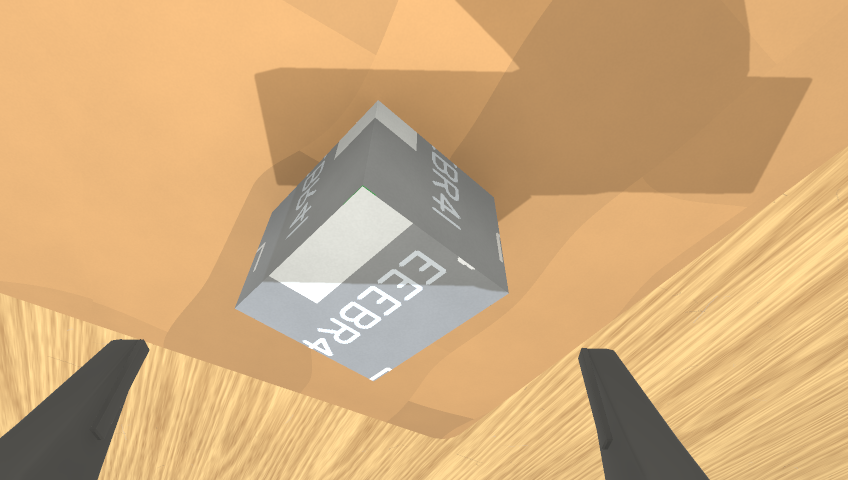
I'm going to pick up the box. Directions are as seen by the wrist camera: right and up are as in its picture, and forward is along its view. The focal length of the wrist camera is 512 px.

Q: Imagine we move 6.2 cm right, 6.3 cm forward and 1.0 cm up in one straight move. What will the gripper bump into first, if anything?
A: The box
